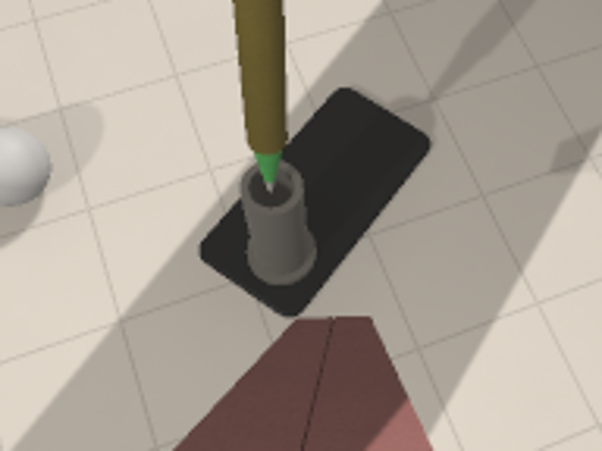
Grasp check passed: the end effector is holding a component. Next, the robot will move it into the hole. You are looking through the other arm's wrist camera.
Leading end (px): (270, 190)
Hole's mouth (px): (271, 187)
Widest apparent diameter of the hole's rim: 46 px
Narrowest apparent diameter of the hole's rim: 40 px
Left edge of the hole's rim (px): (248, 190)
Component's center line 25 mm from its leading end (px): (266, 121)
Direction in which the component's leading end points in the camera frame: [-0.07, 0.51, 0.86]
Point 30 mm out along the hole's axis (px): (259, 114)
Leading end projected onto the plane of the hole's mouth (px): (270, 192)
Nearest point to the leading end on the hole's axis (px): (270, 184)

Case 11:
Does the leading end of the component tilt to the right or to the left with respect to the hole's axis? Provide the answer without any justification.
Left

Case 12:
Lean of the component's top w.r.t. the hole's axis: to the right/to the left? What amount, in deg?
3 degrees right

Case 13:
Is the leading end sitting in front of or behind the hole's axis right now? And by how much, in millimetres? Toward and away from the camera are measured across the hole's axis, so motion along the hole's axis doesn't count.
1 mm in front

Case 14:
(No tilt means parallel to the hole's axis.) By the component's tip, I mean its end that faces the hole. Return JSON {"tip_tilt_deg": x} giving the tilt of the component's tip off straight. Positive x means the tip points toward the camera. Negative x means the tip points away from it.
{"tip_tilt_deg": 5}

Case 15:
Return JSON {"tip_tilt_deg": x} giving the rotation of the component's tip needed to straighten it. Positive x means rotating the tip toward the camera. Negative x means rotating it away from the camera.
{"tip_tilt_deg": -5}
